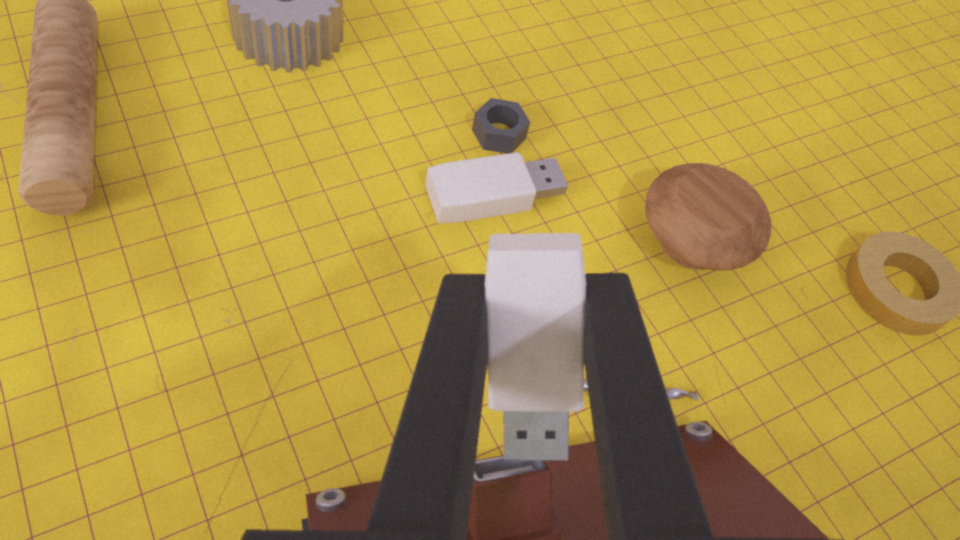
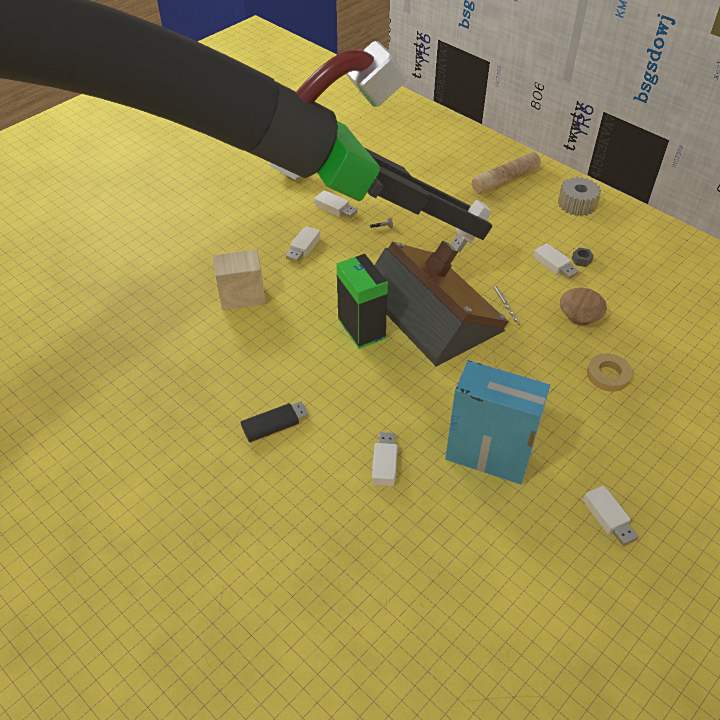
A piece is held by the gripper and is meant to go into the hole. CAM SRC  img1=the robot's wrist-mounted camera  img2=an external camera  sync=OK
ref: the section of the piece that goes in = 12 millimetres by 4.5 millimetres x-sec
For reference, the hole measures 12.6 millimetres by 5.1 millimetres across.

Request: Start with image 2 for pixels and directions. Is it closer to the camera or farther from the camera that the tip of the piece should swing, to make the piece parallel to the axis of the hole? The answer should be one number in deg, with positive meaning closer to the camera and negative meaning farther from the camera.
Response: 0
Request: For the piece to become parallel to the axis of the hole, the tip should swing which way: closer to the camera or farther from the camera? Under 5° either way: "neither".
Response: neither
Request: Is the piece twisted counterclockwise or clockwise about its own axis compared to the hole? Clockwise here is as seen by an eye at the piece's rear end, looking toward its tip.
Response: Clockwise
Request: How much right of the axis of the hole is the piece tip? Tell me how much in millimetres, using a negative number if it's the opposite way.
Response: 5
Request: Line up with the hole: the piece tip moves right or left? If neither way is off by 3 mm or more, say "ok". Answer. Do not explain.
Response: Left
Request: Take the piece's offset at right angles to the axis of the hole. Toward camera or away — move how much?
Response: 3 mm away from the camera.
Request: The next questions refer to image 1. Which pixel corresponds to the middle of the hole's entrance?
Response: (507,465)
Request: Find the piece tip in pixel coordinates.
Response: (536,454)
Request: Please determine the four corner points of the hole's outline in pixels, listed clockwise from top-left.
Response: (471,464), (534,452), (543,467), (478,479)
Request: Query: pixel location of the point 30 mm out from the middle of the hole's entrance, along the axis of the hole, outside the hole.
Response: (504,320)
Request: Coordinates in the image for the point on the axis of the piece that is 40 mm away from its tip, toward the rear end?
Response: (535,254)
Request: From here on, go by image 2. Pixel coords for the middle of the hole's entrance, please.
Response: (450,246)
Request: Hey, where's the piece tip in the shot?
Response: (455,248)
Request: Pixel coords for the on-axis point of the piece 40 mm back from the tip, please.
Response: (482,207)
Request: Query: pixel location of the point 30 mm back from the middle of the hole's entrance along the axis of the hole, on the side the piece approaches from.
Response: (470,216)
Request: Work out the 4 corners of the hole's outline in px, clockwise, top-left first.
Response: (444,241), (447,242), (456,250), (453,249)
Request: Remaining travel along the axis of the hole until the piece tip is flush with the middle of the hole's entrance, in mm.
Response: 2 mm
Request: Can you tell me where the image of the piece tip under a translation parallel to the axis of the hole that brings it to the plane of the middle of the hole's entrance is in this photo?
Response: (454,249)
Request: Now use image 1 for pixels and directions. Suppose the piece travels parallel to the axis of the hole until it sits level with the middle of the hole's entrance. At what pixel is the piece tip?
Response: (536,461)
